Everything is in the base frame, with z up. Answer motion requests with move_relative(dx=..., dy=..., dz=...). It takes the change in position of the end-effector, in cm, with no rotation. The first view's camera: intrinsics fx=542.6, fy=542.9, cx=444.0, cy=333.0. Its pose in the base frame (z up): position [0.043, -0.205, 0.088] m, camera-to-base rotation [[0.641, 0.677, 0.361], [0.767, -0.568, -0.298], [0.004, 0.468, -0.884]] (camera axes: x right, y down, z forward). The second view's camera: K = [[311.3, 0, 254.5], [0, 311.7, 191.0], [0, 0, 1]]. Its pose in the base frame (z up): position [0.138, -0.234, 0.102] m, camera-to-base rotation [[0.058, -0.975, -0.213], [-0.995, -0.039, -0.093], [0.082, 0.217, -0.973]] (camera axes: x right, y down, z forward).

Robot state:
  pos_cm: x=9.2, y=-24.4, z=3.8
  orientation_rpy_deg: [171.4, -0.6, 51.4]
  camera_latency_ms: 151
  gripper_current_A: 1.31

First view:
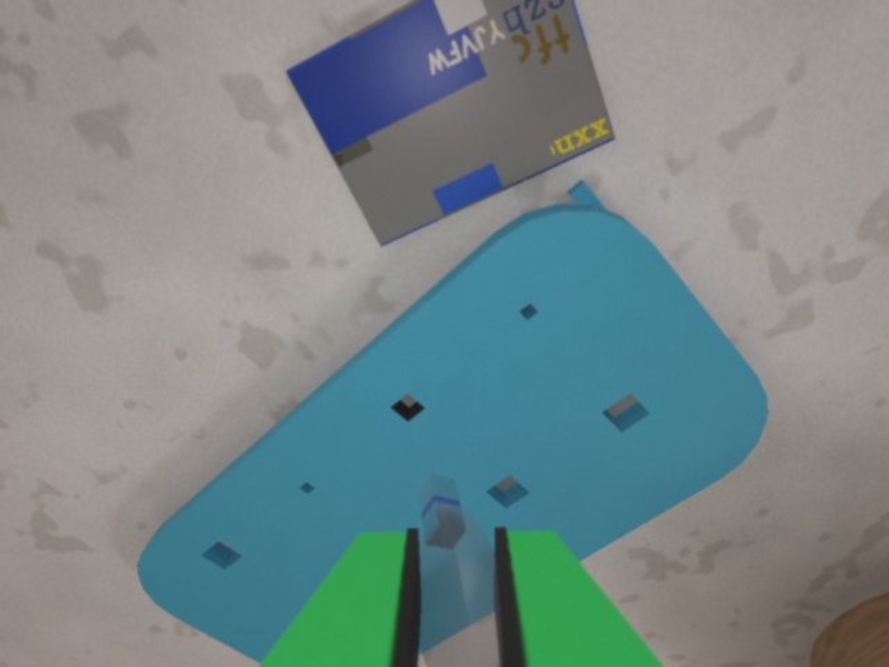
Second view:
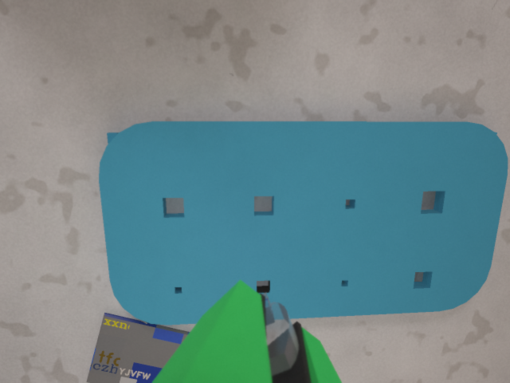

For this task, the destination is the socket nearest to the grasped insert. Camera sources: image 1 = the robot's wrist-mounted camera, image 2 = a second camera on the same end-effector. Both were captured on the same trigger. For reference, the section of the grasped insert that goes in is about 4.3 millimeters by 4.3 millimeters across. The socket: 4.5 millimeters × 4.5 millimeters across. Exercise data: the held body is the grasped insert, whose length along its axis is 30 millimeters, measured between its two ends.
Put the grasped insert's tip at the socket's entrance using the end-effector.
move_relative(dx=-0.5, dy=-0.3, dz=-1.7)
